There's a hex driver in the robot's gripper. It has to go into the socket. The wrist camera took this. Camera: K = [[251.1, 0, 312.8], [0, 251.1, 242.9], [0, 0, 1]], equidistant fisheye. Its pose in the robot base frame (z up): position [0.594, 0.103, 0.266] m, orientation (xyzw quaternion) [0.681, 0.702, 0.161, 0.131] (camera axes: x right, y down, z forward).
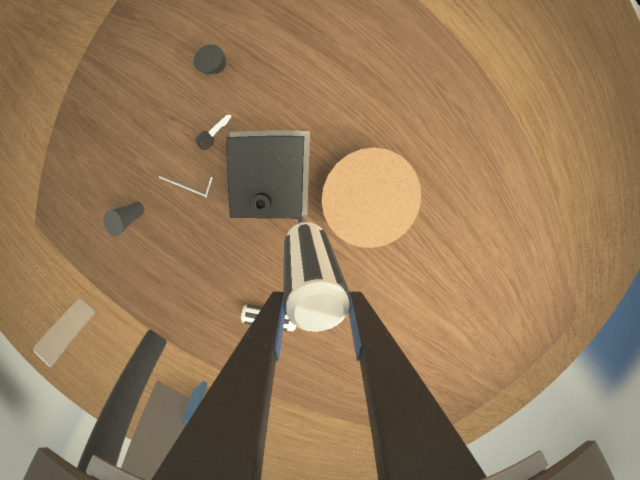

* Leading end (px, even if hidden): [302, 221]
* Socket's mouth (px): [260, 205]
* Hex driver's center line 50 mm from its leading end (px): [307, 249]
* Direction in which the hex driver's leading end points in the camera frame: [-0.10, -0.41, 0.91]
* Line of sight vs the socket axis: 18°
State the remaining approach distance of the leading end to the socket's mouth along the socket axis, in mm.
Can't tell exactly from this far: about 20 to 44 mm. A closer look would settle it.
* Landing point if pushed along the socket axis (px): [302, 206]
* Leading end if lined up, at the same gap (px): [251, 218]
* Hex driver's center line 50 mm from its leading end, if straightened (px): [301, 249]
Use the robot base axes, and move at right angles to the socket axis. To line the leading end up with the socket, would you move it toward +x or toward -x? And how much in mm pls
-x, 1.3 mm
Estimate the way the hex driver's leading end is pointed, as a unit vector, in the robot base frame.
[0.00, -0.06, -1.00]
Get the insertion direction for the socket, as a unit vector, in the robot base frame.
[0.00, 0.00, -1.00]
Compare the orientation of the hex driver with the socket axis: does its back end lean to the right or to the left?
Right
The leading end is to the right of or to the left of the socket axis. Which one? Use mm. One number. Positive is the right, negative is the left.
37.5
